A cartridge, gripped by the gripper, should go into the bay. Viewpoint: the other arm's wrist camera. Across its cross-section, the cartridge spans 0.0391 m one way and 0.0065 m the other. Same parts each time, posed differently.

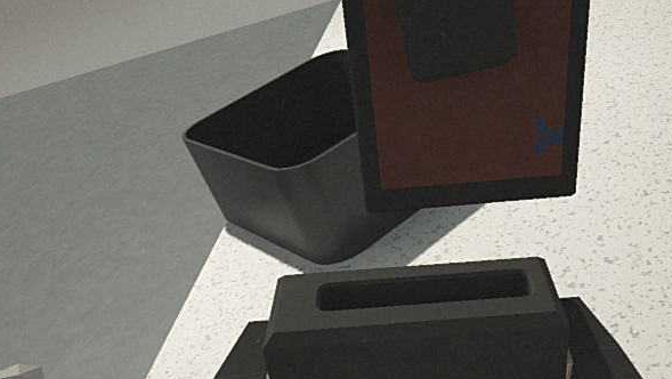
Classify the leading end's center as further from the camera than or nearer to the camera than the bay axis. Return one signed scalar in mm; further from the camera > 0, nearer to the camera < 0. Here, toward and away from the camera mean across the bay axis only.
6

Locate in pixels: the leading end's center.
(469, 198)

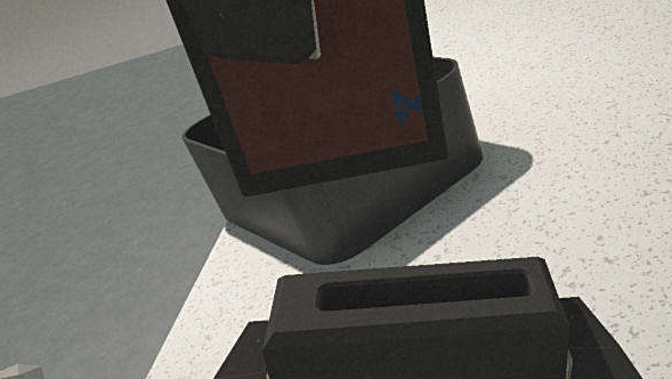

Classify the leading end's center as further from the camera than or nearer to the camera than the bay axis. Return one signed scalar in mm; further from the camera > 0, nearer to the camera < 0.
11

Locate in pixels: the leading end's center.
(345, 170)

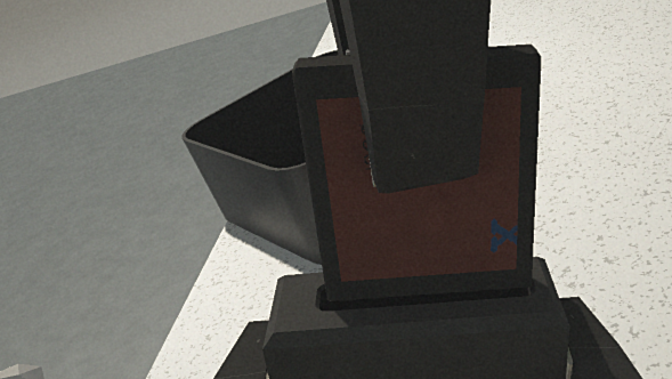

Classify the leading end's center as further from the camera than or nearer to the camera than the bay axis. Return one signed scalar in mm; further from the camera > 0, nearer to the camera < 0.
0

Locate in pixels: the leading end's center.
(429, 287)
